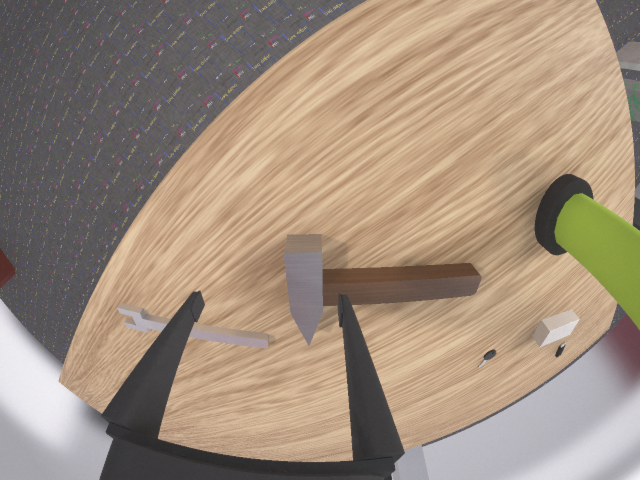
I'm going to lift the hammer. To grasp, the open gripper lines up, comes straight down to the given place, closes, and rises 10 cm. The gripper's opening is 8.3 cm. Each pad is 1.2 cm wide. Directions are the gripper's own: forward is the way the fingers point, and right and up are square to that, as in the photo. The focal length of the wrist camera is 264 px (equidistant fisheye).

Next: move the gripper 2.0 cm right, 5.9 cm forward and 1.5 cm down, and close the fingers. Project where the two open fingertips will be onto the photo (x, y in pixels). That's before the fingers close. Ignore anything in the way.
(253, 264) and (356, 263)

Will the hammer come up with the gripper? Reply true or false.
true
